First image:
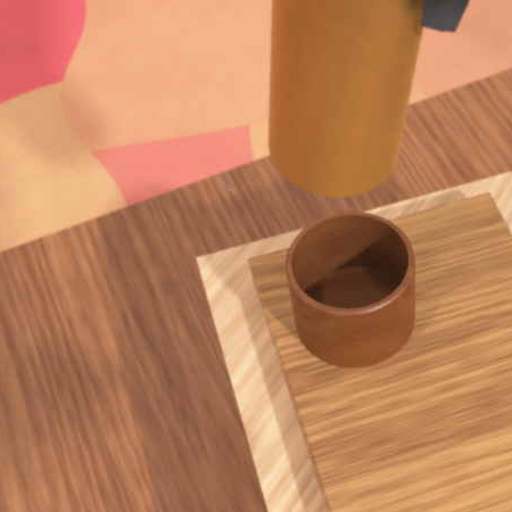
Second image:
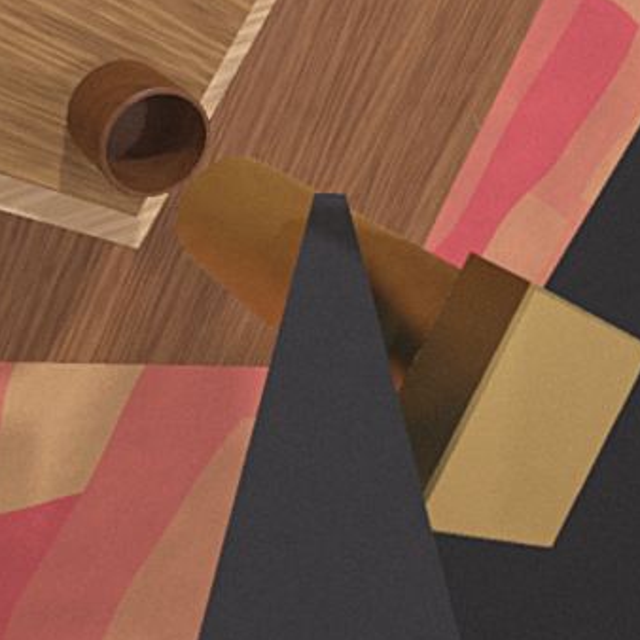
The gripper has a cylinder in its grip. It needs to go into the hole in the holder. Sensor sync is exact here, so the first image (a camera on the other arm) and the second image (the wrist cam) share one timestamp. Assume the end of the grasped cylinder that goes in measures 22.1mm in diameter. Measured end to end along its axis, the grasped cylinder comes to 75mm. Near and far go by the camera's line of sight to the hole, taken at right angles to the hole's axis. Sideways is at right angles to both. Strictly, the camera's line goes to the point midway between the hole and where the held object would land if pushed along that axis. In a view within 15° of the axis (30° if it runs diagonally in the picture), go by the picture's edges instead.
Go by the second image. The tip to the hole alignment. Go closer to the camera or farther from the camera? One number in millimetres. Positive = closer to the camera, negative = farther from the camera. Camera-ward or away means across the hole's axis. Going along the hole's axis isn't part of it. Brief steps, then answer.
The second image: tip at (233, 214), hole at (158, 144)
The first image: tip at (334, 144), hole at (350, 260)
Let g be the gap along the axis, d the offset away from the second image's camera, and s the offset downward in the second image
s ≈ 0.5 mm
In the second image it looks 18.5 mm out along the axis: 0.56 g + 0.83 d = 18.5
In the first image it looks -0.9 mm across the axis (right is positive): -1.0 d + 0.06 s = -0.9
Solving: g = 31.7 mm, d = 0.9 mm
So: +0.9

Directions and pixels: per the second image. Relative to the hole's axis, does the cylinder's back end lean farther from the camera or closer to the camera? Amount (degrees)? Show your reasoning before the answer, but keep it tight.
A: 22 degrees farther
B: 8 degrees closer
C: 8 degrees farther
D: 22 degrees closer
If it were straight, the cylinder would be seen about 41° from end-on
It's seen about 33° from end-on
Its back end leans 41 - 33 = 8° closer to the camera, so its tip points farther from the camera
So: B

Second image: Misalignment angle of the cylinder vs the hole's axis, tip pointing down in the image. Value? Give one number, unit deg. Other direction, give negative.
+4
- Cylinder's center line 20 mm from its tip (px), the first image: (343, 60)
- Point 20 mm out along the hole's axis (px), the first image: (343, 192)
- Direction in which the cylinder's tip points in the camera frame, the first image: [-0.14, 0.54, 0.83]
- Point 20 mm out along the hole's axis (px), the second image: (202, 182)
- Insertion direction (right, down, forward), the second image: [-0.59, -0.40, 0.70]
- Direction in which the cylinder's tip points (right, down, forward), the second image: [-0.56, -0.27, 0.78]
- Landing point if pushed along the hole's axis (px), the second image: (159, 148)
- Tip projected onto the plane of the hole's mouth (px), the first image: (345, 258)

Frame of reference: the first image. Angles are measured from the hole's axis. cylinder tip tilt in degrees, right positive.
-8

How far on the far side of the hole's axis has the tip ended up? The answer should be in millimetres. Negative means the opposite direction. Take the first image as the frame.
+0.6

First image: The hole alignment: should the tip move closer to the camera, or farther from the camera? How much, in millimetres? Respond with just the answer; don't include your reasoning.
0.6 mm closer
